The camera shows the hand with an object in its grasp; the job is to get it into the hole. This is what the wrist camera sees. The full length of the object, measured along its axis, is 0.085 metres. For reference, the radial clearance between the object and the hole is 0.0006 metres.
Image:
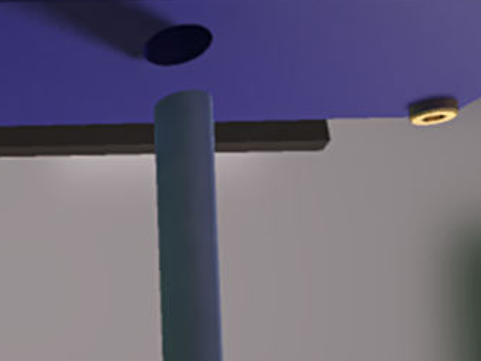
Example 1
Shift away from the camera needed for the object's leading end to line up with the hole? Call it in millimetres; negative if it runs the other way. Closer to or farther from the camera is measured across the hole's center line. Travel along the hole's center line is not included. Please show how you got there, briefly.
Tip at [182, 105], hole at [176, 46]
Gap along the axis ≈ 6.0 mm
Pushed straight in, it lands at [180, 56]
Its miss has a component of 10.8 px away from the camera
Scale that way ≈ 3.54 px/mm
Offset = 10.8 / 3.54 = 3.1 mm
So: -3.1
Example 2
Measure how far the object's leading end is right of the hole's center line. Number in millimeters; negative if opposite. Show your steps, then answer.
Tip at [182, 105], hole at [176, 46]
Gap along the axis ≈ 6.0 mm
Pushed straight in, it lands at [180, 56]
Its miss has a component of 3.1 px right
Scale that way ≈ 8.74 px/mm
Offset = 3.1 / 8.74 = 0.4 mm
So: +0.4
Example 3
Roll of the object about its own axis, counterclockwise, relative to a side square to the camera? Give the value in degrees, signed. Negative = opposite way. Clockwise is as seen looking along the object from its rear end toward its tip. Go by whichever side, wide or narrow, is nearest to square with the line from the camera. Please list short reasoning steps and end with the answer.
Across its tip, its midline runs from [154, 105] to [209, 104]
Square to the camera, that would run from [154, 108] to [210, 102]
So it's rolled about 13° clockwise
So: -13
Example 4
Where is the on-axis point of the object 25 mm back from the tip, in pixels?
[190, 314]
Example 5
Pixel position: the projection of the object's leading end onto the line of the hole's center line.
[179, 96]
